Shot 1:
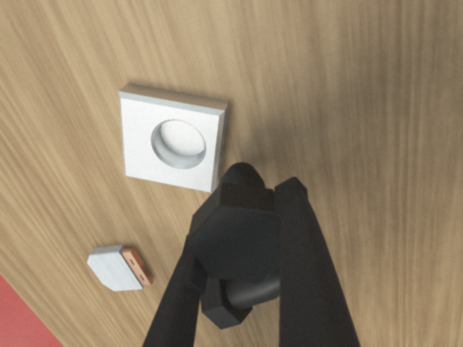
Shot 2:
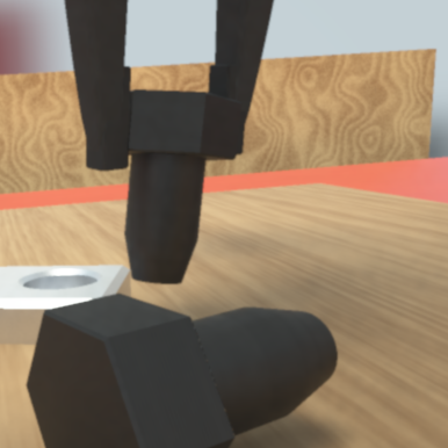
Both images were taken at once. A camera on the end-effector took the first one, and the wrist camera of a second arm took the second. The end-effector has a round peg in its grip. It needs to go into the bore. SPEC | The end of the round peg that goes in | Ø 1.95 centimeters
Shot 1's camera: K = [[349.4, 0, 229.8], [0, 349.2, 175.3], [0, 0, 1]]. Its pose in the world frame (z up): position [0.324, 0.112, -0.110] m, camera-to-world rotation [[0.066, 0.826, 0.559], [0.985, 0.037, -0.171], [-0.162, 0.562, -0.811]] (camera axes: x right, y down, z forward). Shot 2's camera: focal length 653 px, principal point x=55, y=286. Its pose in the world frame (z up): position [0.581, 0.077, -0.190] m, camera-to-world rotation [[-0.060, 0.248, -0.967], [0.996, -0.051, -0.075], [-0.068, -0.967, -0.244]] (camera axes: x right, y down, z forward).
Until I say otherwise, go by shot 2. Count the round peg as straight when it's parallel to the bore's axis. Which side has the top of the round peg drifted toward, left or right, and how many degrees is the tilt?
Right, 8°
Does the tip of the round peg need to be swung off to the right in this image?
Yes.
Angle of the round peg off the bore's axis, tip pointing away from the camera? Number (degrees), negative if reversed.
-6
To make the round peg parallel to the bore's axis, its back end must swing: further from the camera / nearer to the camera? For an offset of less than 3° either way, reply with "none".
Nearer
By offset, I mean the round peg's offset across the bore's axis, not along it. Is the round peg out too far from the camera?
No
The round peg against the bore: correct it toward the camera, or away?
away
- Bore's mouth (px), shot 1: x=178, y=145
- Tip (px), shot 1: x=241, y=175
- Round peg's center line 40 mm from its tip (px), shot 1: x=240, y=233
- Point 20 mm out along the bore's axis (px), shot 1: x=163, y=171
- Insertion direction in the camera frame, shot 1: [0.16, -0.56, 0.81]
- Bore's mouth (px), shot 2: x=59, y=278
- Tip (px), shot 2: x=156, y=280
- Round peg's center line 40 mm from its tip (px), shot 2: x=171, y=128
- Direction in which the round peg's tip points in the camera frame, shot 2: [-0.07, 0.99, 0.16]
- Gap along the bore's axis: 1.4 mm
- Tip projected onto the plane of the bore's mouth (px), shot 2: x=156, y=285
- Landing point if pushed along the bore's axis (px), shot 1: x=242, y=174
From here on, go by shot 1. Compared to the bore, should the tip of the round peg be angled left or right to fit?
Right.
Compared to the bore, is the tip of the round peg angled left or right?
Left.
